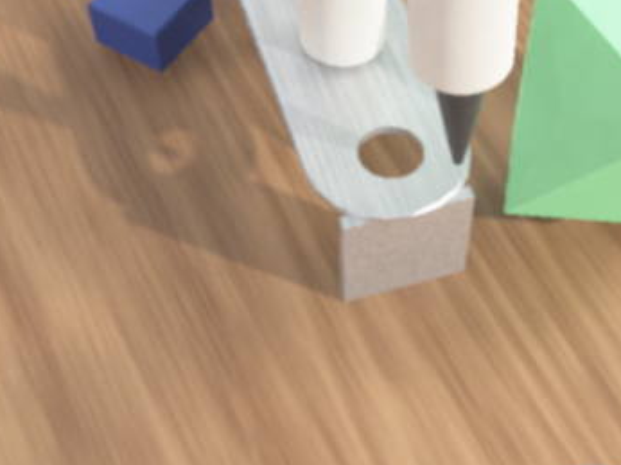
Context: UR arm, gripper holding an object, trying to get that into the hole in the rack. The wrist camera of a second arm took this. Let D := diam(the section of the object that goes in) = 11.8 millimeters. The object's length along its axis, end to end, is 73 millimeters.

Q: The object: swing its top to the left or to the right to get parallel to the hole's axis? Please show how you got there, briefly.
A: Tip at (457, 160)
30 mm back along its center line: (460, 52)
If it were straight, that would be at (470, 51)
The difference has a component of 9.7 px to the left
At about 5.7 px/mm, that's 9.7 / 5.7 = 1.7 mm
Its top leans asin(1.7 / 30) = 3° that way, so its tip points to the right
Answer: Right
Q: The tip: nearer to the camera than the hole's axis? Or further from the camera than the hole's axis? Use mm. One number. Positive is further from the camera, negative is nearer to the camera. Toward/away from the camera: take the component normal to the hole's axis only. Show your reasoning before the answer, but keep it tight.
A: Tip at (457, 160), hole at (390, 152)
Gap along the axis ≈ 5.8 mm
Pushed straight in, it lands at (455, 178)
Its miss has a component of 21.5 px nearer to the camera
Scale that way ≈ 3.86 px/mm
Offset = 21.5 / 3.86 = 5.6 mm
Answer: -5.6
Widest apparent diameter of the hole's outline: 68 px
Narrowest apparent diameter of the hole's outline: 52 px
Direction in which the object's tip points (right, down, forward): [0.00, 0.52, 0.85]
